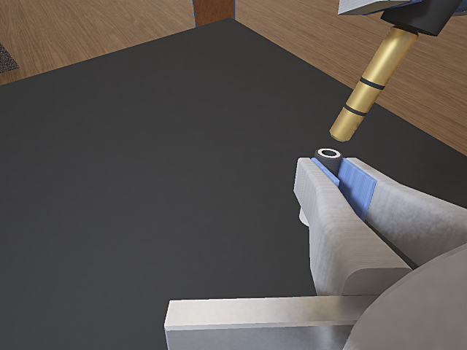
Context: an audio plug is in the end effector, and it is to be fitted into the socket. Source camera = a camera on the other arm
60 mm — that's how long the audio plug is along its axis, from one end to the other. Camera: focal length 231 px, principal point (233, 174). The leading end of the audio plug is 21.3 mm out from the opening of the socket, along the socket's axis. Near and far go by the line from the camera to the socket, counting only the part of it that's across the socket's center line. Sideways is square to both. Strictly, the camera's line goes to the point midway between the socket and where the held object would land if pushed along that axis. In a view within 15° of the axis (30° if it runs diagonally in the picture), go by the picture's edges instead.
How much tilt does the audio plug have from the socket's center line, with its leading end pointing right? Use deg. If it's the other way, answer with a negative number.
-17
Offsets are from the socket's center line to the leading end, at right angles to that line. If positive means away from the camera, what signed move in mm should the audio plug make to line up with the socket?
+36.5 mm
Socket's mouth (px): (328, 153)
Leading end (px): (337, 137)
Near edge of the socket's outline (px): (328, 156)
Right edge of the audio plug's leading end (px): (344, 140)
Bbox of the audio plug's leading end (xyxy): [330, 133, 344, 141]
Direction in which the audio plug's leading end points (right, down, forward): [-0.27, 0.76, 0.60]
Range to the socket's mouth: 12.1 cm
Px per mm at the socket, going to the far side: 0.8
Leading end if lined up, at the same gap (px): (339, 108)
